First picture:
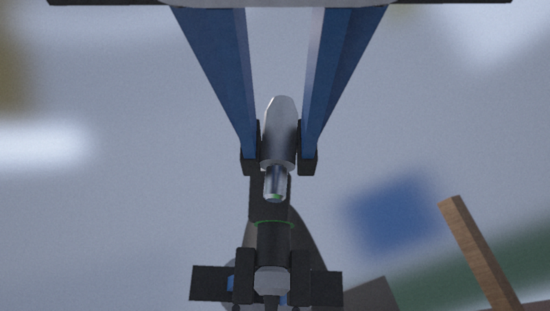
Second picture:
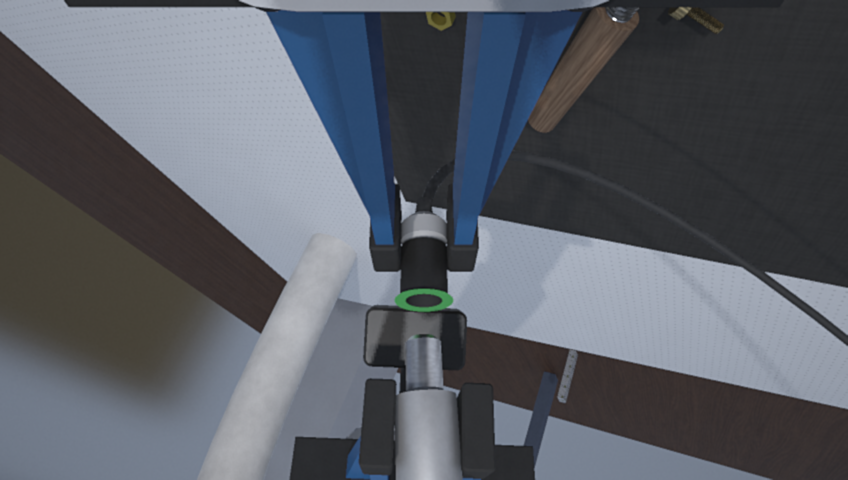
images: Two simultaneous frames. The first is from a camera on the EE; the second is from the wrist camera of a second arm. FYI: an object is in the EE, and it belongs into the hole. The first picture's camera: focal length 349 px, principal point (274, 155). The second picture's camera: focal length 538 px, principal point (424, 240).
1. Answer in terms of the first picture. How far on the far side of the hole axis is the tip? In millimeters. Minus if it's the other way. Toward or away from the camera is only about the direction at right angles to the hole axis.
-0.2
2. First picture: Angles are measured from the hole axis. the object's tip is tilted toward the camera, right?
no
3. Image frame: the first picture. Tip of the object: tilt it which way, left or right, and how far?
3° to the right
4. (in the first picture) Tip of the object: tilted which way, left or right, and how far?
3° to the left
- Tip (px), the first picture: (274, 200)
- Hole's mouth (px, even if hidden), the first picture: (274, 225)
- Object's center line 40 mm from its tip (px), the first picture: (282, 109)
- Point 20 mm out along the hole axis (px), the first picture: (275, 175)
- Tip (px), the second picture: (422, 337)
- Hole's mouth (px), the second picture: (424, 300)
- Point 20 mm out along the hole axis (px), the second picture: (424, 379)
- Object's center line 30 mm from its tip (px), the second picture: (428, 470)
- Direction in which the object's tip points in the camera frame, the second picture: [-0.05, -0.89, 0.45]
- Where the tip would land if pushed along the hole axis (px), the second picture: (422, 300)
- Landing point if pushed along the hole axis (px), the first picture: (273, 225)
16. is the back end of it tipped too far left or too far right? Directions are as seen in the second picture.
right
